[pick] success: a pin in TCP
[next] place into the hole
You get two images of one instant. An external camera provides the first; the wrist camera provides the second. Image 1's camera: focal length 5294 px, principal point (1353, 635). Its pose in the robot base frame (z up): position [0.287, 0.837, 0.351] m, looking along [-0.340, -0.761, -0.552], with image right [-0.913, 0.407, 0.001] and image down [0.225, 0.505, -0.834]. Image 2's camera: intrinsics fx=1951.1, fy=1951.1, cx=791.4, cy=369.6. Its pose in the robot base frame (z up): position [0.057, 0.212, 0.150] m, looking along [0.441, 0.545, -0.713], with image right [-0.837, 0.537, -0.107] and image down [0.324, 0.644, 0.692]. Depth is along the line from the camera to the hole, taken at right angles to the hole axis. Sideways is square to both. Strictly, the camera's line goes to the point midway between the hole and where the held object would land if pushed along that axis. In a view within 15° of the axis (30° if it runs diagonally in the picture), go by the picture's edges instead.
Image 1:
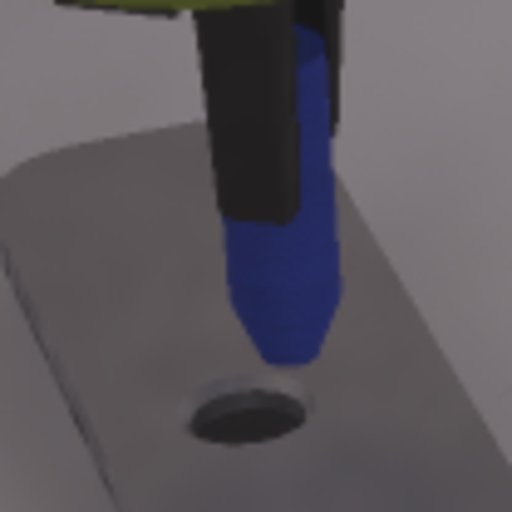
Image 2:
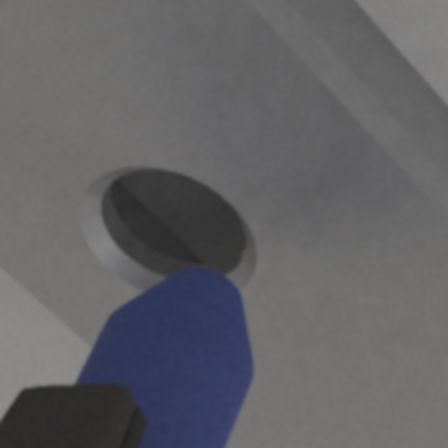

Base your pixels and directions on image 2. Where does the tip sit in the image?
(205, 296)
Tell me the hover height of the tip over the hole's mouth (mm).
8.2 mm
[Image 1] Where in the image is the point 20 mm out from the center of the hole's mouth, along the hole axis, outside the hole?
(227, 266)
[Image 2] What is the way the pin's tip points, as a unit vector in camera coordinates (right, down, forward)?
[0.07, -0.67, 0.74]
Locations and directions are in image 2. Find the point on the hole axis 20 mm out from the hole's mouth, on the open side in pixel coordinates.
(91, 384)
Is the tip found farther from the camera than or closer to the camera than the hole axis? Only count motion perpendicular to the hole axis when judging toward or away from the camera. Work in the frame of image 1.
Closer
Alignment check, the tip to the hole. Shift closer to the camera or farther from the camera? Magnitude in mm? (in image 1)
Farther, 2.1 mm
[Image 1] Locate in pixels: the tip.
(289, 353)
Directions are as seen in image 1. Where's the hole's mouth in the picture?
(246, 408)
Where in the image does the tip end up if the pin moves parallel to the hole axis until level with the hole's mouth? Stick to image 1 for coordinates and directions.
(297, 411)
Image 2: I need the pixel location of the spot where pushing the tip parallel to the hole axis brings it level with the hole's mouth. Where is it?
(232, 238)
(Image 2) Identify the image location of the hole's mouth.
(168, 237)
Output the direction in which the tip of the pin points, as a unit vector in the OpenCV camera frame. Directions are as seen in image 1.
[-0.04, 0.85, 0.53]
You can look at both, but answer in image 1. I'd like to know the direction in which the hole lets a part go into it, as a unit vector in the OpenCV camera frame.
[0.00, 0.83, 0.55]
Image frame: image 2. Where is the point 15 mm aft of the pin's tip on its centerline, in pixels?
(153, 408)
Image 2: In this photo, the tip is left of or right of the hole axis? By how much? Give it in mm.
Right, 5.3 mm
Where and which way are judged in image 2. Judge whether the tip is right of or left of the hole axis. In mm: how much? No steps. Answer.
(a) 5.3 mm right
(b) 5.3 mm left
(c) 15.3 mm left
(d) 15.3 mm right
a
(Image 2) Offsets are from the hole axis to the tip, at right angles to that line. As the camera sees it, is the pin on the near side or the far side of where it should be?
the near side
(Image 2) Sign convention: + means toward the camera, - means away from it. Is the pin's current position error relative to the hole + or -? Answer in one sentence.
The error is +.
